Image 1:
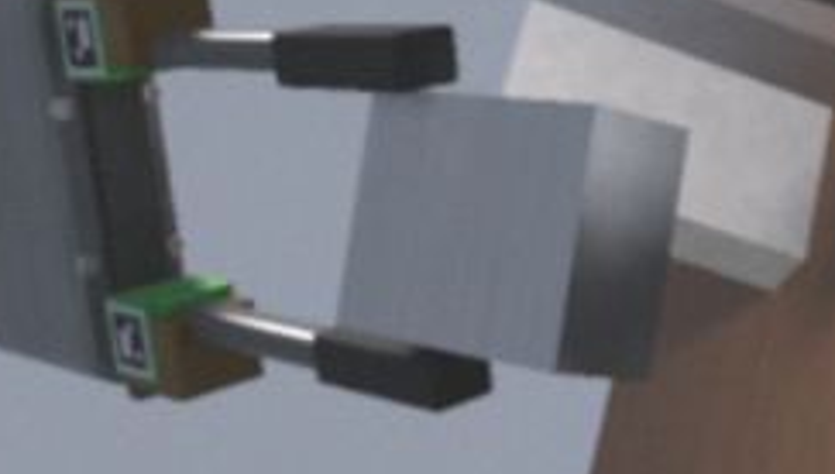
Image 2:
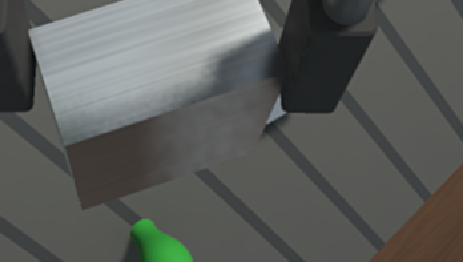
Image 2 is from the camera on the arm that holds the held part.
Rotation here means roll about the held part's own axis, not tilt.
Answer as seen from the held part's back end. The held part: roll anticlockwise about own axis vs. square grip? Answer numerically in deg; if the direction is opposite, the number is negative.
20

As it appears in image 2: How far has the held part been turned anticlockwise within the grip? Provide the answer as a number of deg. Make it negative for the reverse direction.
20

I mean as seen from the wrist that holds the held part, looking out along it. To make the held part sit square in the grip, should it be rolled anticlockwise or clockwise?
Clockwise
